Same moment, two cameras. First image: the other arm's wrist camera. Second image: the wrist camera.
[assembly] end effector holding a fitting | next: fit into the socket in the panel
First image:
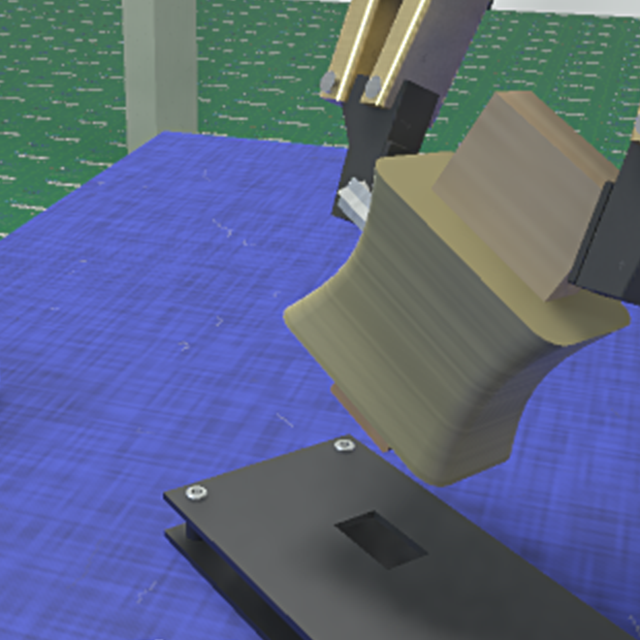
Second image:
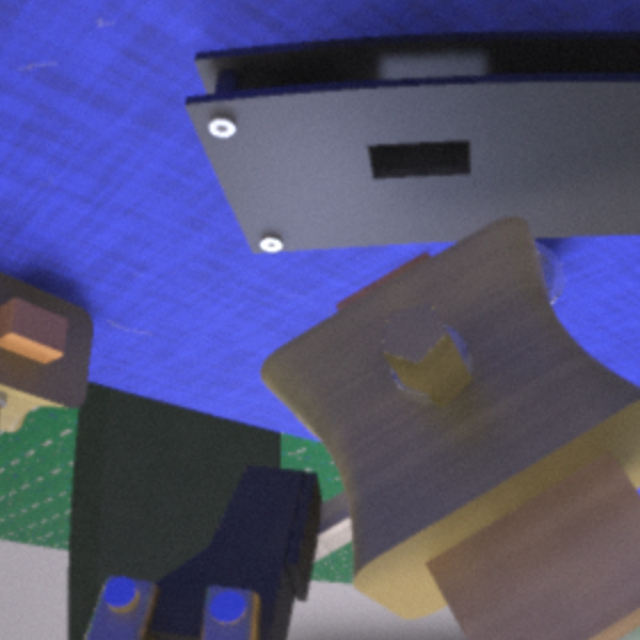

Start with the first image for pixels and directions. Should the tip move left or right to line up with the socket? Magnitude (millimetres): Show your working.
Tip at (371, 416), socket at (380, 538)
Gap along the axis ≈ 26.8 mm
Pushed straight in, it lands at (363, 526)
Its miss has a component of 18.4 px left
Scale that way ≈ 4.8 px/mm
Offset = 18.4 / 4.8 = 3.8 mm
Answer: Right, 3.8 mm

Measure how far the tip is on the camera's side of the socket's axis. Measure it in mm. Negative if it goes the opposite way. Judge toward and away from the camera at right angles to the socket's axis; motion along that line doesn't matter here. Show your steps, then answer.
The first image: tip at (371, 416), socket at (380, 538)
The second image: tip at (389, 292), socket at (420, 160)
Let g be the gap along the axis, d the offset away from the first image's camera, and s the offset to the right in the first image
s ≈ -3.8 mm
In the first image it looks 24.2 mm out along the axis: 0.82 g + 0.57 d + 0.01 s = 24.2
In the second image it looks 22.2 mm out along the axis: 0.81 g - 0.35 d - 0.47 s = 22.2
Solving: g = 26.9 mm, d = 3.9 mm
Answer: -3.9

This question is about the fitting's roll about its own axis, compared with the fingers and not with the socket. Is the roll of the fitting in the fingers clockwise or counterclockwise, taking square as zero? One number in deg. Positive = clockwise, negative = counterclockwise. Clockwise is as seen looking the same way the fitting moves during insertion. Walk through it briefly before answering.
Across its tip, its midline runs from (346, 387) to (397, 447)
Square in the fingers, that would run from (354, 386) to (389, 448)
So it's rolled about 16° counterclockwise
Answer: -16

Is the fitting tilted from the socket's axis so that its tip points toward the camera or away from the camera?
Away

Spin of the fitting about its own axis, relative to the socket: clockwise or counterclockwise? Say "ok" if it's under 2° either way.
Counterclockwise

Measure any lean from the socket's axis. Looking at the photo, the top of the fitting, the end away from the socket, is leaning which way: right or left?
right
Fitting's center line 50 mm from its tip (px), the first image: (512, 227)
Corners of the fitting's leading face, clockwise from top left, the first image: (330, 391), (360, 382), (412, 442), (382, 452)
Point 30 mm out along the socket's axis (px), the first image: (391, 413)
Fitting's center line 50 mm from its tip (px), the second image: (535, 536)
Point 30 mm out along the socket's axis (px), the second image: (422, 306)
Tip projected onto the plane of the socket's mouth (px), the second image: (390, 163)
